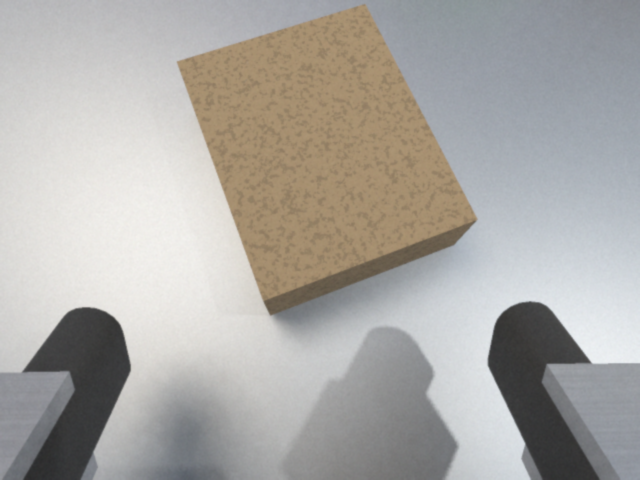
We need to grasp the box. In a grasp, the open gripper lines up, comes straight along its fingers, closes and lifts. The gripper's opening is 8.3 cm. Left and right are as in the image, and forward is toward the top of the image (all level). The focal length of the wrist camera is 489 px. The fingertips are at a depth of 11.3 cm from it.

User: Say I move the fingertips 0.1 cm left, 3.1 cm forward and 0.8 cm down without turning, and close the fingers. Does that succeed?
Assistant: No.
